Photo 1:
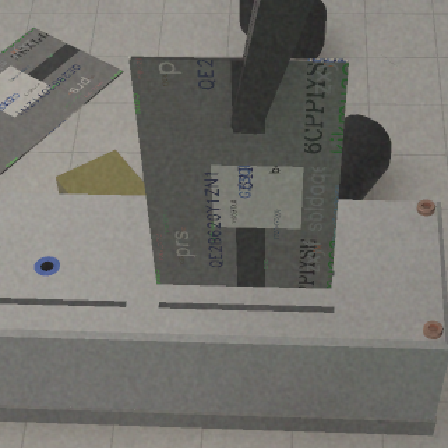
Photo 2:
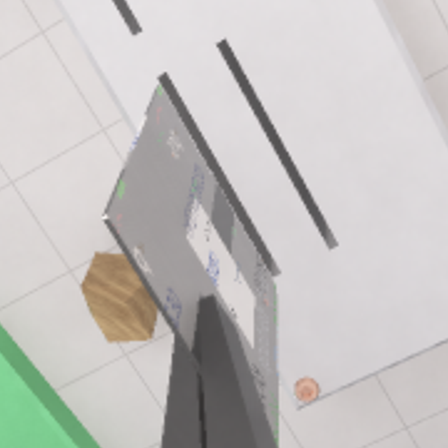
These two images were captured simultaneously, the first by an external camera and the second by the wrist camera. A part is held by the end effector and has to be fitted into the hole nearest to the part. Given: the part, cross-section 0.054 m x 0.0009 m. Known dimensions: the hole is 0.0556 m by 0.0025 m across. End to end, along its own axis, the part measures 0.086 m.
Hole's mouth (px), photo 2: x=221, y=178
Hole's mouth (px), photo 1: x=246, y=307
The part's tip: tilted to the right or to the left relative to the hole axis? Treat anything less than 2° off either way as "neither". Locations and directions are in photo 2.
neither
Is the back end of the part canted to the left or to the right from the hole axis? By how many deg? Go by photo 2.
0°
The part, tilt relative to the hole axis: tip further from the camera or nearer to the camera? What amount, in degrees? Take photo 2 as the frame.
0°
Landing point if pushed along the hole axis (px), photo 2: x=220, y=175
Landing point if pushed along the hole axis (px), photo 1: x=244, y=307
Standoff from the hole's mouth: 1.03 cm
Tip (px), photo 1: x=243, y=286
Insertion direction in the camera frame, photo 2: [0.08, -0.38, 0.92]
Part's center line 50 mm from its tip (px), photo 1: x=240, y=166
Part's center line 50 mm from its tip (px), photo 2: x=207, y=274
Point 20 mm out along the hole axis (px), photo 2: x=218, y=205
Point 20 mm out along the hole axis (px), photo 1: x=245, y=265
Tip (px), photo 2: x=218, y=189
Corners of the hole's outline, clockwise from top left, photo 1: x=159, y=302, x=334, y=306, x=334, y=312, x=158, y=308
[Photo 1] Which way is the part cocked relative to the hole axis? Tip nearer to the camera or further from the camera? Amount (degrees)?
Further, 1°
